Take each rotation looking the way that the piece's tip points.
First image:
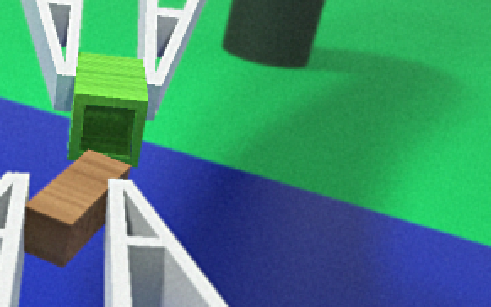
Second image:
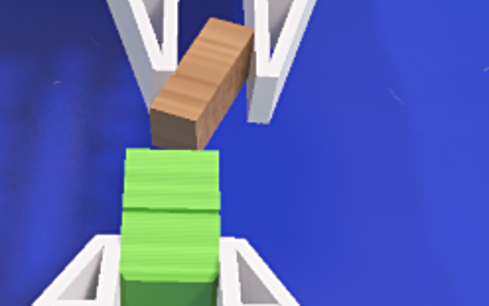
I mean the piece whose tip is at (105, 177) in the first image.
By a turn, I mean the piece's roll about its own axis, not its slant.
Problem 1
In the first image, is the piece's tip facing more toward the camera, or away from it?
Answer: Away
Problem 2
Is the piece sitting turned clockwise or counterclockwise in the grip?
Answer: Clockwise
